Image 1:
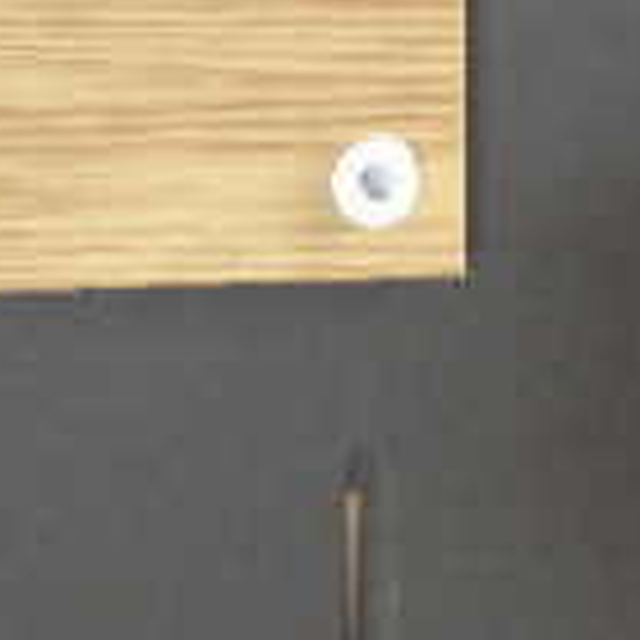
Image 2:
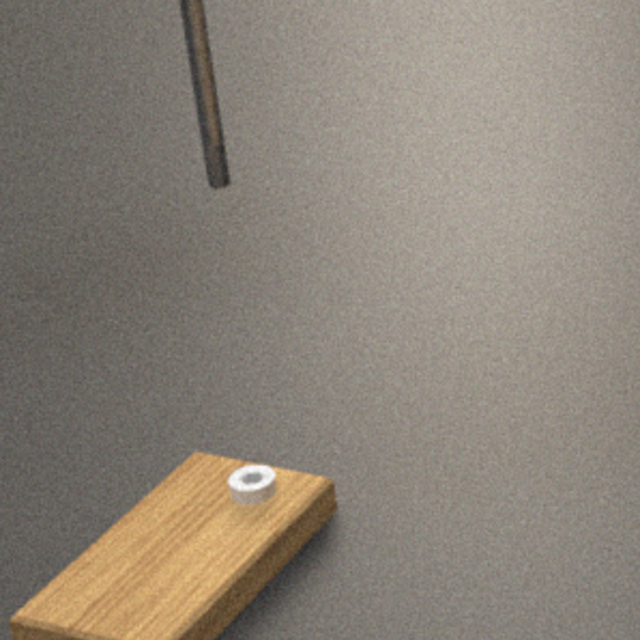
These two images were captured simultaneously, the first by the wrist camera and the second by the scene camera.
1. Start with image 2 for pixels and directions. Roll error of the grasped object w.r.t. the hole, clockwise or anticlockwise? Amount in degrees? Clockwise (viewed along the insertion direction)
Unclear from this view: probably between 22° clockwise and 7° anticlockwise. I'd look again from closer, or from another side.

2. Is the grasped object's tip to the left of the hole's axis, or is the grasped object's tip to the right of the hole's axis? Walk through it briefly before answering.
Leading end at [219, 185], hole at [251, 477]
Gap along the axis ≈ 72.9 mm
Pushed straight in, it lands at [261, 479]
Its miss has a component of 9.2 px to the right
Scale that way ≈ 4.55 px/mm
Offset = 9.2 / 4.55 = 2.0 mm
=> right

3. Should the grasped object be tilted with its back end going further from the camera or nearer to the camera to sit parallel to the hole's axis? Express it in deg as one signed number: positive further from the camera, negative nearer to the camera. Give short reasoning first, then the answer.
Leading end at [219, 185]
30 mm back along its center line: [199, 51]
If it were straight, that would be at [201, 52]
The difference has a component of 1.3 px further from the camera
At about 1.67 px/mm, that's 1.3 / 1.67 = 0.8 mm
Its back end leans asin(0.8 / 30) = 2° that way, so its leading end points nearer to the camera
=> -2
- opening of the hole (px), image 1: [375, 184]
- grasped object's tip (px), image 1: [368, 465]
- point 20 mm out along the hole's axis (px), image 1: [373, 242]
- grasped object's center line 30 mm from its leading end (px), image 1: [368, 614]
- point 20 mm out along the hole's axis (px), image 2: [240, 401]
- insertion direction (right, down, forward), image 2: [0.03, 0.91, 0.40]
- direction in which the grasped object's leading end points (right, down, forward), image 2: [0.05, 0.92, 0.38]
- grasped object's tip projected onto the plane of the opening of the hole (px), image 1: [375, 205]
